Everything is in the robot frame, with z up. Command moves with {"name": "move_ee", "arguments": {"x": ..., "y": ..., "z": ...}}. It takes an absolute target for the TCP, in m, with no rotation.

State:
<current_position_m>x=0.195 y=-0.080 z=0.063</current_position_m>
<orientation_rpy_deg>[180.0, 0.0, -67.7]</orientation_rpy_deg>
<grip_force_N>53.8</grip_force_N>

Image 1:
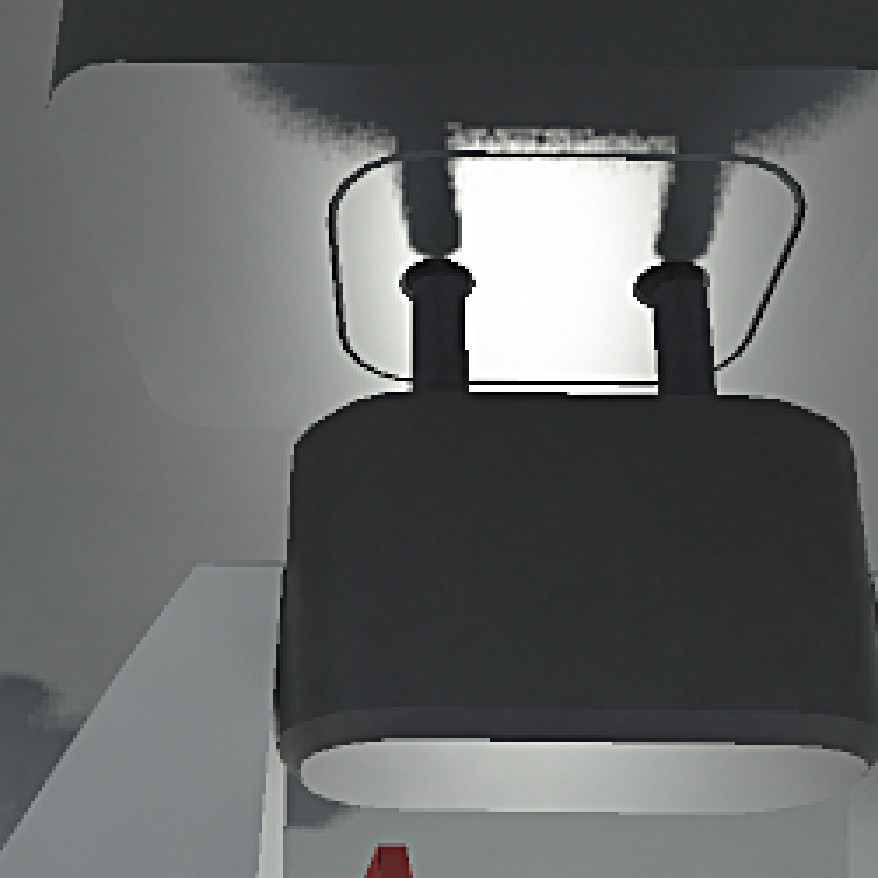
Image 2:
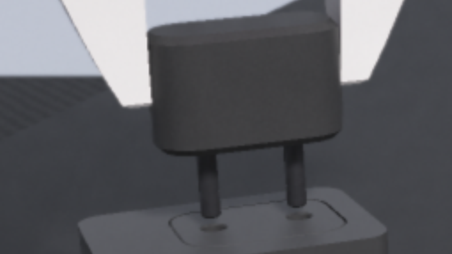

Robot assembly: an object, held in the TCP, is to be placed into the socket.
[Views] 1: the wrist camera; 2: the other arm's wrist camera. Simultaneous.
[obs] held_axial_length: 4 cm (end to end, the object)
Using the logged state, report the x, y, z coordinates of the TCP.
x=0.195 y=-0.080 z=0.063
